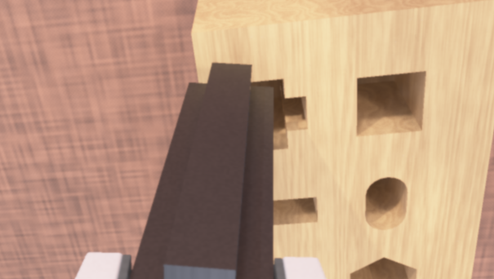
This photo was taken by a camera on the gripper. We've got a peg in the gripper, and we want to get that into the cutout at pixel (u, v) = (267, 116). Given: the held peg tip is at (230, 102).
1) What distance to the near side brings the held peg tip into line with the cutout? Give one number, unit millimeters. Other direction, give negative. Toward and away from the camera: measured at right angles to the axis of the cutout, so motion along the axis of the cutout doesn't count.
-12.3
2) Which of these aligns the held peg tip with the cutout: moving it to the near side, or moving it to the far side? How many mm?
Far side, 12.3 mm
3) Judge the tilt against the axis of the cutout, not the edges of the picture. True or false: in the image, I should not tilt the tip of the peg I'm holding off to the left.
False
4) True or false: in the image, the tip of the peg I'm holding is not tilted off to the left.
True
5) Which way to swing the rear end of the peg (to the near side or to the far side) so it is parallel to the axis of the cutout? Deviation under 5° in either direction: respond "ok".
ok
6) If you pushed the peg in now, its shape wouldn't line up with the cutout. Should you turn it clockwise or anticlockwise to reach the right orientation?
Turn it anticlockwise.
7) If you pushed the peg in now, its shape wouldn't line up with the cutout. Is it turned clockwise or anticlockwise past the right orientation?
It's turned clockwise past it.
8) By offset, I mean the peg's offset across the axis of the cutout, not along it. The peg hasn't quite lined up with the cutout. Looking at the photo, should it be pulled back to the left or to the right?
It should be pulled back to the right.
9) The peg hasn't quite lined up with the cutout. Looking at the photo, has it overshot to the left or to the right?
It has overshot to the left.
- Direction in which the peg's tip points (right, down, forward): [0.09, -0.54, 0.84]
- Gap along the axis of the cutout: 11.7 mm
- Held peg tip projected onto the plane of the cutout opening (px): (230, 89)
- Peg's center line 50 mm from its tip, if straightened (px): (227, 174)
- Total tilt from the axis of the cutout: 2.7°
